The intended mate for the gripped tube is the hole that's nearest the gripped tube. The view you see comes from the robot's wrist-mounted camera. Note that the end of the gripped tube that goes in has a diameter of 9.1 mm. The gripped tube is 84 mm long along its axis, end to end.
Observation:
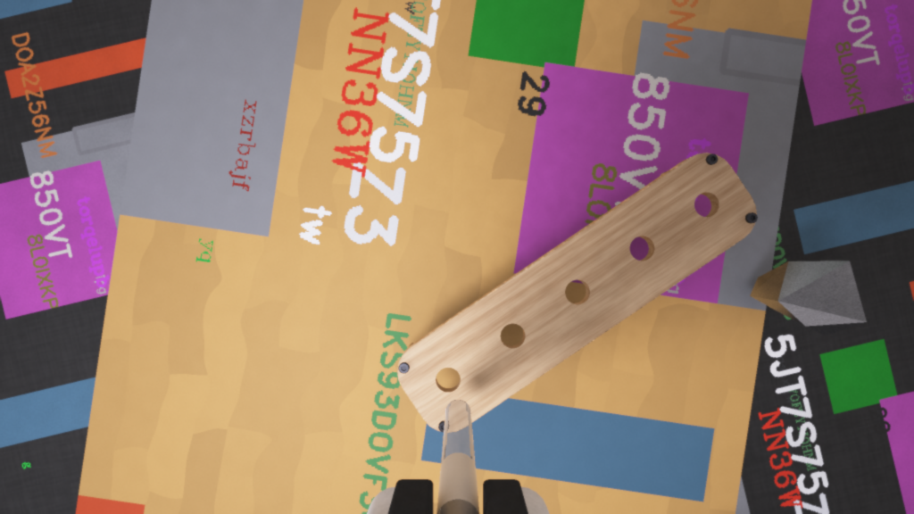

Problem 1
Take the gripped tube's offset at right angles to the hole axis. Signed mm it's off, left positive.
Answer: -4 mm
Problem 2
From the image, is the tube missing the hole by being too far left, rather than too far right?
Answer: No
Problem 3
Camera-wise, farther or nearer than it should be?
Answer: Farther
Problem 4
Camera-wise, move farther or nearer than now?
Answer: Nearer
